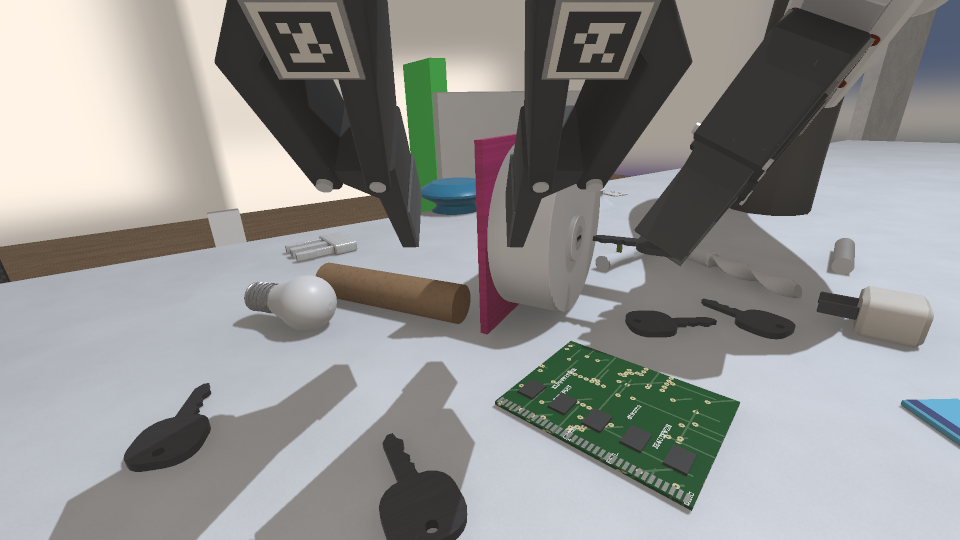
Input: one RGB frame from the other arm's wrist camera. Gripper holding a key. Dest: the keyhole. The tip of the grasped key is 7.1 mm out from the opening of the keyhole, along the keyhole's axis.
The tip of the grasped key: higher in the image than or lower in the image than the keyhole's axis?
Higher
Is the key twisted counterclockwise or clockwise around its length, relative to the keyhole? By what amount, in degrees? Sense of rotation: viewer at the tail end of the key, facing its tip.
Unclear from this view: probably between 11 degrees clockwise and 24 degrees counterclockwise. A closer look or another angle would help.
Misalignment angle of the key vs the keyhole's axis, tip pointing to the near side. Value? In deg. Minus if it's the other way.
0
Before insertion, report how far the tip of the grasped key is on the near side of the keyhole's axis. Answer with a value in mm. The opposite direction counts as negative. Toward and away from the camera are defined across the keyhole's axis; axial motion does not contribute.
-0.9
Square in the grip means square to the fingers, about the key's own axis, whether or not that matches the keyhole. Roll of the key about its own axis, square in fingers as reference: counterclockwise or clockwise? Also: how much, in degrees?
Hard to tell from this view: somewhere between 1 degree clockwise and 34 degrees counterclockwise. I'd look again from closer, or from another side.
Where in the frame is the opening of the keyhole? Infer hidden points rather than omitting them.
x=578, y=238
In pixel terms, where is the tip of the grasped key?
x=593, y=238
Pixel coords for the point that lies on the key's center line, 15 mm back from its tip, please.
x=623, y=241
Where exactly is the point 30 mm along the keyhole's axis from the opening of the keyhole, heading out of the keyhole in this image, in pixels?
x=640, y=245
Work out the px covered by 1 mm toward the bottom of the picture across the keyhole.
1.9
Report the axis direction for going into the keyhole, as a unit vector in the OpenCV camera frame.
[-0.87, -0.15, 0.47]
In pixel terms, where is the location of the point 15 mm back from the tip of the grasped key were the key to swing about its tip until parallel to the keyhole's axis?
x=623, y=241
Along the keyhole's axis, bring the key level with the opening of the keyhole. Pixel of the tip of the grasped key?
x=579, y=236
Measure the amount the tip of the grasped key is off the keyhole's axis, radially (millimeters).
1.3 mm
